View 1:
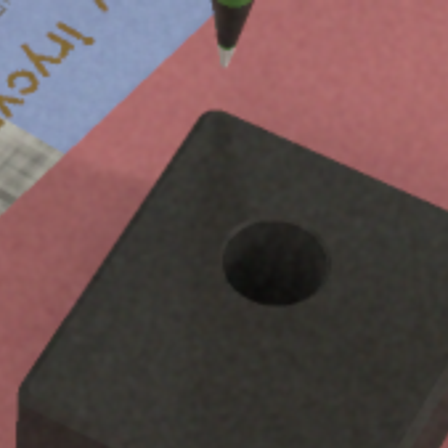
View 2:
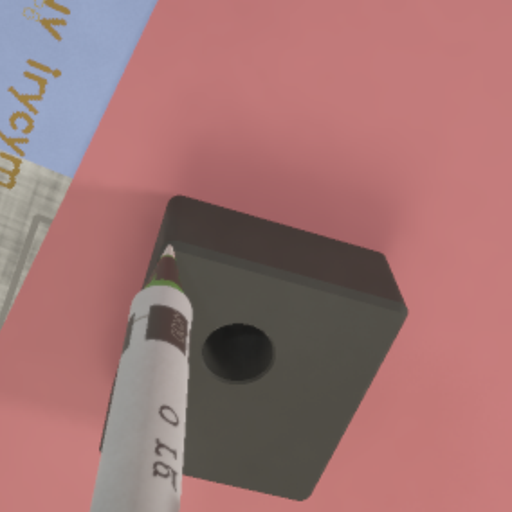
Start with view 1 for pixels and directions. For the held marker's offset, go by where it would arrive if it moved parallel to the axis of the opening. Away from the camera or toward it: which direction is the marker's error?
Away from the camera.
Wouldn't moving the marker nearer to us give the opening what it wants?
Yes
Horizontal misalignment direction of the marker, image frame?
left
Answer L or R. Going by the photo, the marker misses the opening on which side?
L
